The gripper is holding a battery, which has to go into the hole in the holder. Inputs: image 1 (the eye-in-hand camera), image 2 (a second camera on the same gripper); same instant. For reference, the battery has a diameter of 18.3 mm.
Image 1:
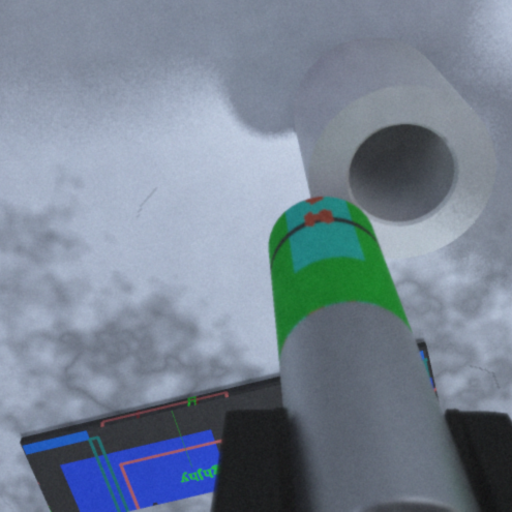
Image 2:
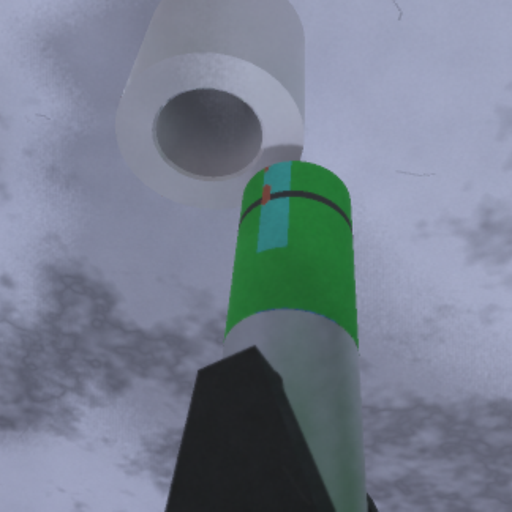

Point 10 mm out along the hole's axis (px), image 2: [201, 170]
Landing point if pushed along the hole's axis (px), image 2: [296, 176]
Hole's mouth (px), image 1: [402, 175]
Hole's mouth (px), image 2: [208, 136]
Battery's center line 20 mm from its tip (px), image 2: [292, 288]
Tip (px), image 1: [321, 244]
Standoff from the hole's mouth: 7.3 mm
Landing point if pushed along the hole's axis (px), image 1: [317, 224]
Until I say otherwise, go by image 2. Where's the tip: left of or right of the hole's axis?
Right
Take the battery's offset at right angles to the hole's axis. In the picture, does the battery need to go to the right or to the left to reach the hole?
It needs to go to the left.
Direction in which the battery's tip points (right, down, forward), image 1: [-0.04, -0.32, 0.95]
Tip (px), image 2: [296, 202]
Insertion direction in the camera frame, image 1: [-0.04, -0.33, 0.94]
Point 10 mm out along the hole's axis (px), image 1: [414, 200]
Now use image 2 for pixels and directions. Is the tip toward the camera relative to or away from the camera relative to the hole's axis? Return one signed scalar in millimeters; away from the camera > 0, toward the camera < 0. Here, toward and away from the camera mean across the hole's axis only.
6.7
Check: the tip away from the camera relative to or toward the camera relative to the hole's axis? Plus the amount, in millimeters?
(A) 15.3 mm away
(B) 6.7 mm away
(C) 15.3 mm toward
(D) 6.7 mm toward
B
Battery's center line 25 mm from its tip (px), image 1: [341, 329]
